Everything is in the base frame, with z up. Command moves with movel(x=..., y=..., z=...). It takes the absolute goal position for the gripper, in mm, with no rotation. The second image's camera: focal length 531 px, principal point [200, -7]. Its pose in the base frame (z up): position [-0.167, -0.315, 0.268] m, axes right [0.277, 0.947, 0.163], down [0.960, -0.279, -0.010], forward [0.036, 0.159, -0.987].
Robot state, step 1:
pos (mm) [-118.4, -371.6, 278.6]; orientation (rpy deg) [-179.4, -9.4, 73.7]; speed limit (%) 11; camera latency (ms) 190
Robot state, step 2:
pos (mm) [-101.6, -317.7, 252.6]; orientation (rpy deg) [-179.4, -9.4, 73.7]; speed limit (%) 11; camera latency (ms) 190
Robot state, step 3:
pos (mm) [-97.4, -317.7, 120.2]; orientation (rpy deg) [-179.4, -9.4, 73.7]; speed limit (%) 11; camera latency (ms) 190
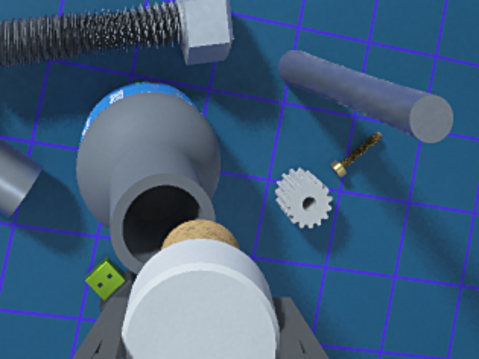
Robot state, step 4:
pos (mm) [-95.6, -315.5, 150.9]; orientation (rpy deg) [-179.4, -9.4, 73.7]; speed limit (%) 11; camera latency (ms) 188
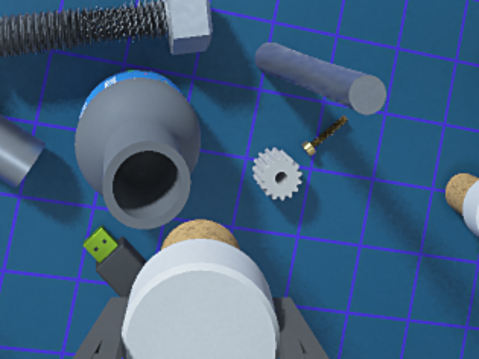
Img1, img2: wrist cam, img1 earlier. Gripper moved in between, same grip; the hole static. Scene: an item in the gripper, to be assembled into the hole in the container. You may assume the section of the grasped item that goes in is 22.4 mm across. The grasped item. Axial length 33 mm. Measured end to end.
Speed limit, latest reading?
11%
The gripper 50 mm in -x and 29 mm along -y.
movel(x=-145.6, y=-344.5, z=150.9)
